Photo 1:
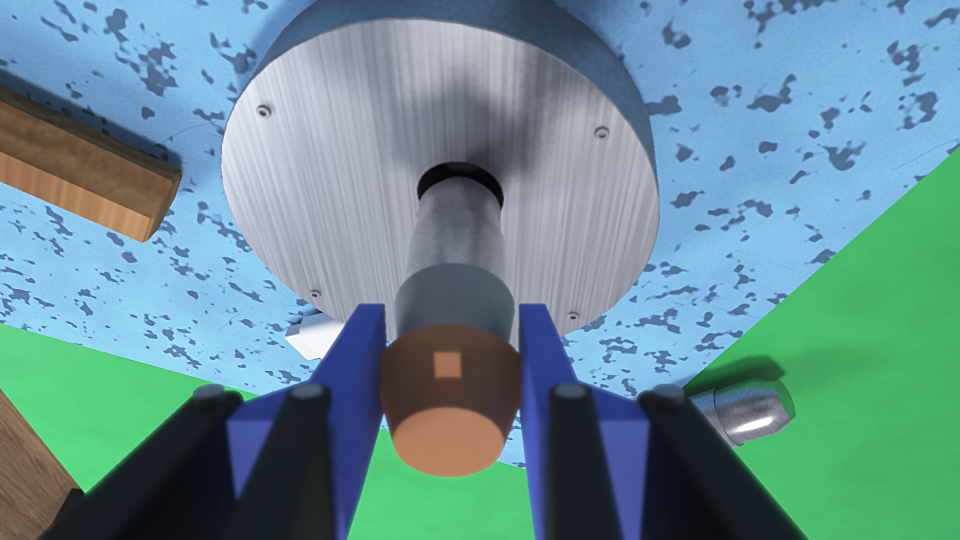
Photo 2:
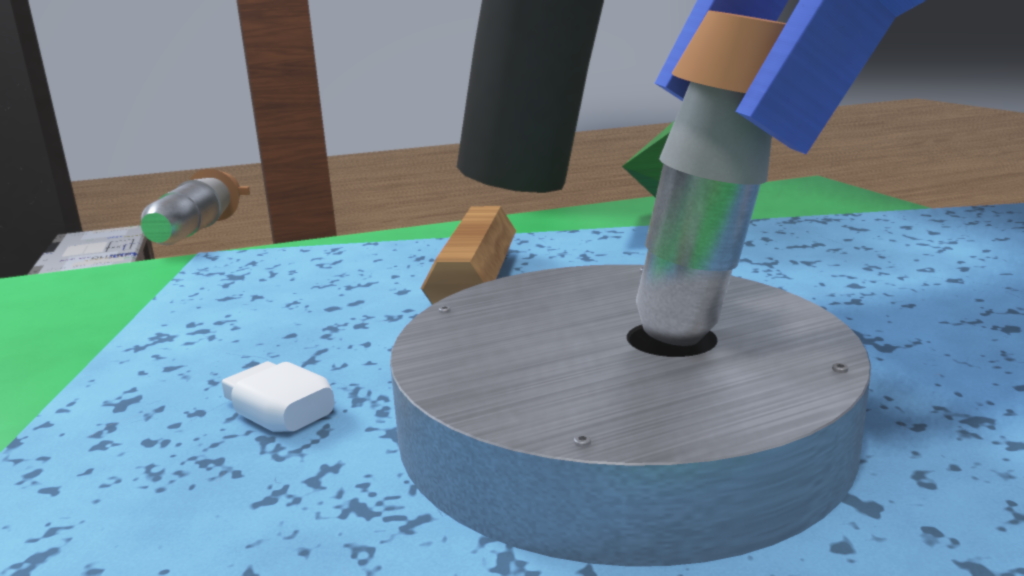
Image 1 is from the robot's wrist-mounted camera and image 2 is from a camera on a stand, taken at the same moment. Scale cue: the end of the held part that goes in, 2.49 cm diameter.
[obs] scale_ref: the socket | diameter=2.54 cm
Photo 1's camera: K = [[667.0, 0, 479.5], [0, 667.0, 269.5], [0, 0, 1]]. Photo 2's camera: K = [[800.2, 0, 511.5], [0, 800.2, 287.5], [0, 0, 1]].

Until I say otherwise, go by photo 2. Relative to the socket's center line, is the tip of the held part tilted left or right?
left
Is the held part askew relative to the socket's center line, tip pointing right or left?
left
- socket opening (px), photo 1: (460, 196)
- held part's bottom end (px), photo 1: (459, 200)
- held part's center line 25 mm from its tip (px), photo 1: (457, 248)
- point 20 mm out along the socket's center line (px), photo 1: (451, 241)
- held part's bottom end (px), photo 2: (671, 332)
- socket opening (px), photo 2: (671, 337)
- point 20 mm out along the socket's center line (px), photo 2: (673, 275)
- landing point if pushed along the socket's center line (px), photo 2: (671, 338)
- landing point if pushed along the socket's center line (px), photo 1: (460, 197)
